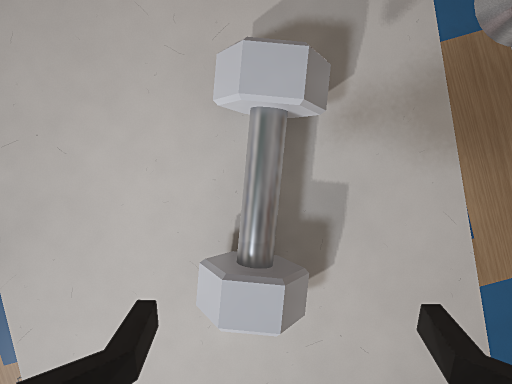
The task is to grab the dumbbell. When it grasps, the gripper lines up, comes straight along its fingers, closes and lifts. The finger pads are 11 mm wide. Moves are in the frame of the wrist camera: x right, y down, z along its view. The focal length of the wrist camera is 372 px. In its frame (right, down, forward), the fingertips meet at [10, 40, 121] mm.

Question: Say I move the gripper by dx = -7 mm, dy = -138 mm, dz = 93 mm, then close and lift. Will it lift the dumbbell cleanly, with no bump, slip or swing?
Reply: No.
